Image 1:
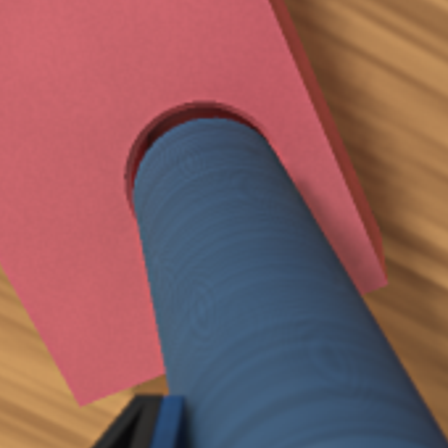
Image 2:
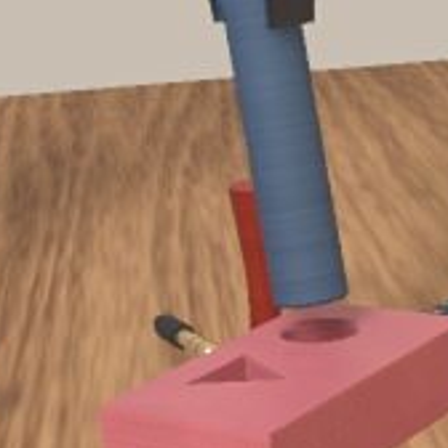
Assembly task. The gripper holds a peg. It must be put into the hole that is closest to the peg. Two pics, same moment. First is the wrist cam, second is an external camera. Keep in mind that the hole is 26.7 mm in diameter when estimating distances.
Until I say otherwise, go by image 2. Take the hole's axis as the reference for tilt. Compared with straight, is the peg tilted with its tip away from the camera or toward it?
It's tilted with its tip toward the camera.
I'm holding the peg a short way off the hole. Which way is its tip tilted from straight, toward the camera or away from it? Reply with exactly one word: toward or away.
toward
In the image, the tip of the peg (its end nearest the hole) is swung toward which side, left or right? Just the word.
right
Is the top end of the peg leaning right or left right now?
Left
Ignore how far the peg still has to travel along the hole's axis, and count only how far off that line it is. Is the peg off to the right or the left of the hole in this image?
The left
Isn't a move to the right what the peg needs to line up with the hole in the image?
Yes
